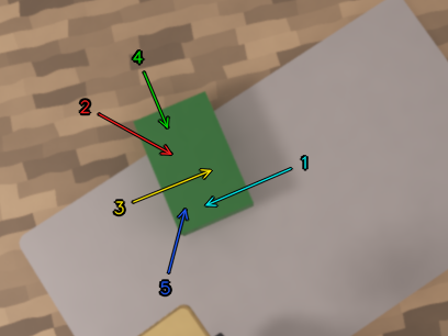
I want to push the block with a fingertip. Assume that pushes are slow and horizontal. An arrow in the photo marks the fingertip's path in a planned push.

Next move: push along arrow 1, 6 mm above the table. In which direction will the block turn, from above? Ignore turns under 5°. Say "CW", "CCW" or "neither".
CW

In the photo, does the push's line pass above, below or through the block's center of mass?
Below it

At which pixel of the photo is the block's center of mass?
(194, 164)

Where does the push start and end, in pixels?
From (290, 168) to (206, 205)
